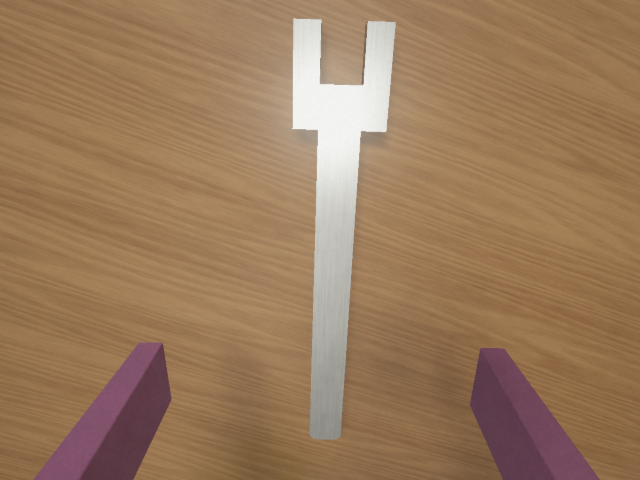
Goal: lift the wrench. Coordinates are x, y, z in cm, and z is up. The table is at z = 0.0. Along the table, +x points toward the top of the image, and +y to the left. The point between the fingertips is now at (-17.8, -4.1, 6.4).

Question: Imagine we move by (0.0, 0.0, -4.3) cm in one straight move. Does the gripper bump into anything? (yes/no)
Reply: no

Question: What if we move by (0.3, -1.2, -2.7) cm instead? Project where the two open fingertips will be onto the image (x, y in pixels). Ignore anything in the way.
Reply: (225, 316) and (484, 321)

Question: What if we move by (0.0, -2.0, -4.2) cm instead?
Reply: (255, 303) and (490, 307)

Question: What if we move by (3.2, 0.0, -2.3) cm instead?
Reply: (179, 248) and (464, 252)

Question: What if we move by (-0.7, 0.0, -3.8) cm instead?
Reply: (203, 322) and (440, 326)
